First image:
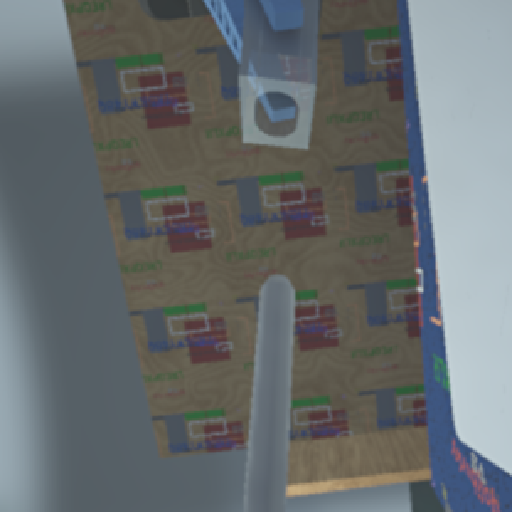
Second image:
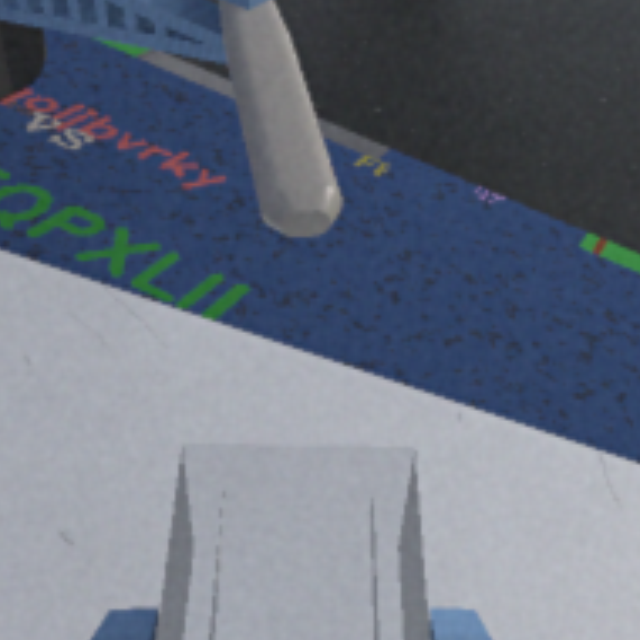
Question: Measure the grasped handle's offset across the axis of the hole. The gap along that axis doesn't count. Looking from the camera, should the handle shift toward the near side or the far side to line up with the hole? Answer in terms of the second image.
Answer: Near side
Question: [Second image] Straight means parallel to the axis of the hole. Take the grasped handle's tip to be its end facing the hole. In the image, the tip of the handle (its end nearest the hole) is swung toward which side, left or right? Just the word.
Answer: right
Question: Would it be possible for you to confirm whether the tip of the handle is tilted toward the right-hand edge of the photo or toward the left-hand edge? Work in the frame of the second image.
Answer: It is tilted toward the right-hand edge.
